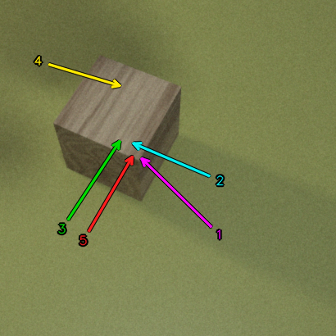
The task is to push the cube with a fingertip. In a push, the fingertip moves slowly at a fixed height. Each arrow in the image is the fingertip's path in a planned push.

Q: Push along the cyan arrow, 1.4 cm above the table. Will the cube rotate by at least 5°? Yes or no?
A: No
